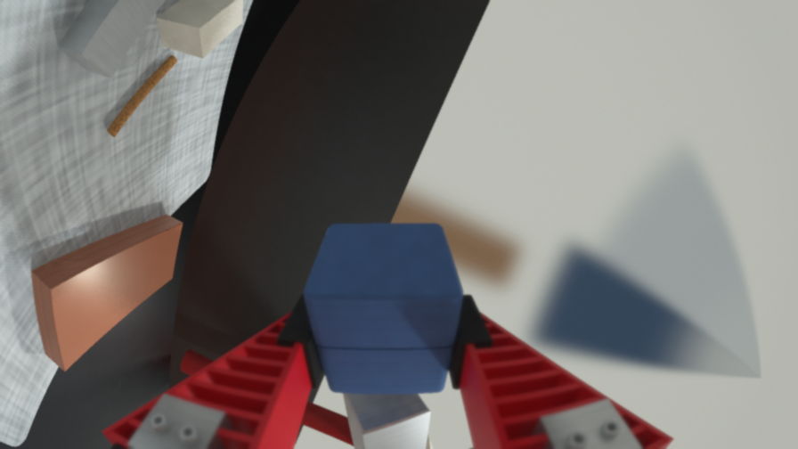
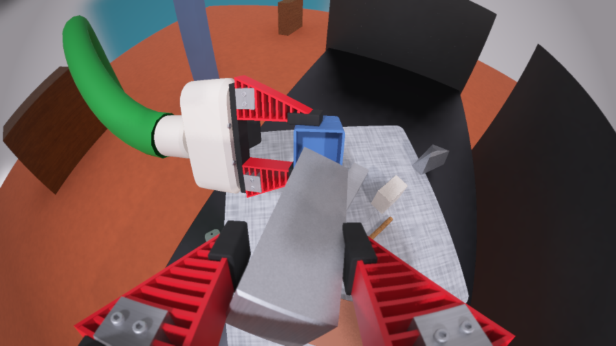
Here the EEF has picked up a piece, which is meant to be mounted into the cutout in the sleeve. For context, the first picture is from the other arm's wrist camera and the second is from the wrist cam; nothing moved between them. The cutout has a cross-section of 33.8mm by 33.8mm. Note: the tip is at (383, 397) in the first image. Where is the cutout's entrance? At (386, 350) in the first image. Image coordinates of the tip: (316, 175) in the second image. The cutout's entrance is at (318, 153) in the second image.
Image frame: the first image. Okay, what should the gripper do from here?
Tilt the piece's tail end 8 degrees away from the camera, pivoting on its tip. Turn it 23 degrees counterclockwise, as seen from its tail end. Move the piece 2 mm right and 2 mm away from the camera. Then push it straight in.
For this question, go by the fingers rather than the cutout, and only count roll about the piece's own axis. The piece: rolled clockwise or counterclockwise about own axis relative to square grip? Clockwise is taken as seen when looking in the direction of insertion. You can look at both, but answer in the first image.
Clockwise
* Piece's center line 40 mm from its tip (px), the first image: (386, 441)
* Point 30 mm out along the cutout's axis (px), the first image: (388, 392)
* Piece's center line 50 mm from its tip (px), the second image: (301, 227)
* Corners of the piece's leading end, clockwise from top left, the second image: (305, 147), (345, 168), (325, 200), (288, 182)
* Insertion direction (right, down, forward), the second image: [0.02, -0.48, 0.88]
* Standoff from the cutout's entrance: 31 mm
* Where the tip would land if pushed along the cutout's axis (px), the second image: (315, 155)
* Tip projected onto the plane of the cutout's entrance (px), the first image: (381, 354)
